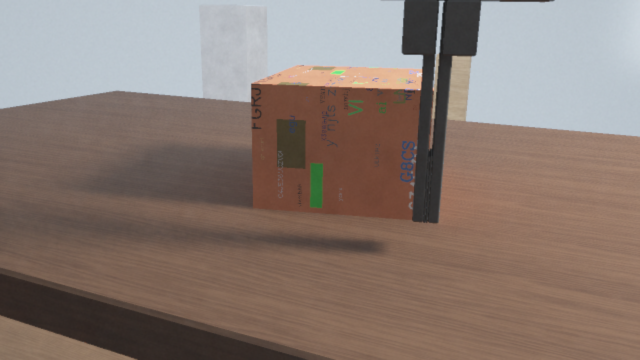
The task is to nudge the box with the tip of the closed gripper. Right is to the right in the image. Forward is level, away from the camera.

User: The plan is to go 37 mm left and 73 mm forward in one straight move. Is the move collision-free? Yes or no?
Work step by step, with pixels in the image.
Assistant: Path of the gripper's tip: (425, 217) to (353, 179)
Height above the table: 21 mm to 21 mm
After 50 mm, a finger hits the box at (388, 187).
Answer: No
